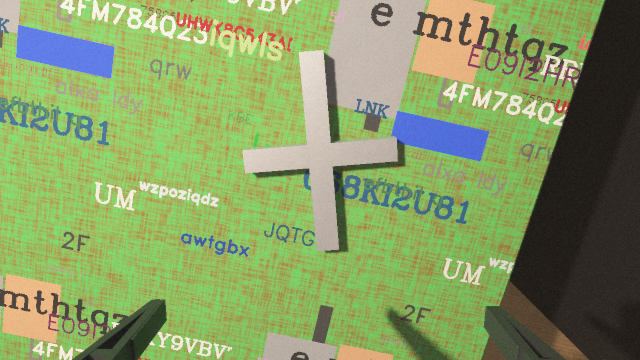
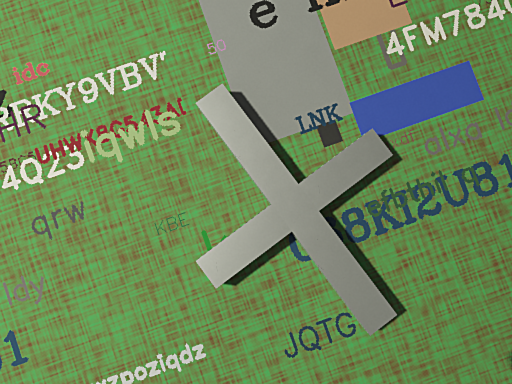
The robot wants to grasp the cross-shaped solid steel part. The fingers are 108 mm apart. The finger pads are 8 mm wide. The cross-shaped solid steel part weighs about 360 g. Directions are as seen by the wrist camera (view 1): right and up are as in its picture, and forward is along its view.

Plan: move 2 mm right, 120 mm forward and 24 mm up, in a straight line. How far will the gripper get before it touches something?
All the way

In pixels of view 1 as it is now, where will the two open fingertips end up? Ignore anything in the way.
(242, 210) and (409, 213)

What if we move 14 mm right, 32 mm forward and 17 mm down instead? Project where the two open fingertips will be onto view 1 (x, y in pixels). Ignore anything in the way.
(230, 325) and (487, 330)

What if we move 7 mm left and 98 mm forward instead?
(220, 255) and (403, 258)

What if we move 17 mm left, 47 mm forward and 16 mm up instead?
(169, 241) and (404, 245)
